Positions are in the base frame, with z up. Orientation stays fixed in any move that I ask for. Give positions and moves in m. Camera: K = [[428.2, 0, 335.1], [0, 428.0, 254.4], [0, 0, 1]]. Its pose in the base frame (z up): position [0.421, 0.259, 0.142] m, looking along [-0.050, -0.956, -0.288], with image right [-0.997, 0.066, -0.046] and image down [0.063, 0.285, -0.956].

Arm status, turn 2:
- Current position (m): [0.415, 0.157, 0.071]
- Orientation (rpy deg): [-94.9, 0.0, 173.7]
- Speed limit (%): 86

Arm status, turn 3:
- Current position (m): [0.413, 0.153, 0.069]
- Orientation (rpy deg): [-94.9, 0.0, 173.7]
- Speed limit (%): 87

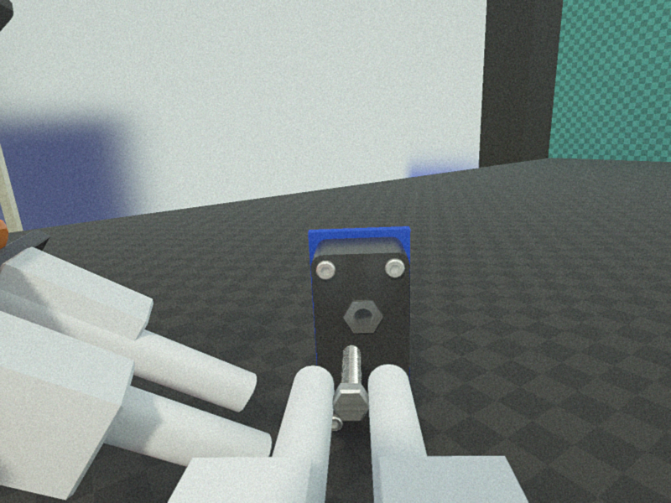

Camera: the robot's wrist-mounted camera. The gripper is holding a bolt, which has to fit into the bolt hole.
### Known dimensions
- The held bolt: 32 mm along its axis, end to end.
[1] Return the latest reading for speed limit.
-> 87%
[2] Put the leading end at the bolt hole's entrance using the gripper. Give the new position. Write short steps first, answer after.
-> Now at [0.413, 0.153, 0.069]
Move by [-0.006, -0.015, 0.006]
x: 0.413 - 0.006 = 0.407
y: 0.153 - 0.015 = 0.138
z: 0.069 + 0.006 = 0.075
So: [0.407, 0.138, 0.075]
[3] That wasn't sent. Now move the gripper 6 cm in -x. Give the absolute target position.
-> [0.353, 0.153, 0.069]
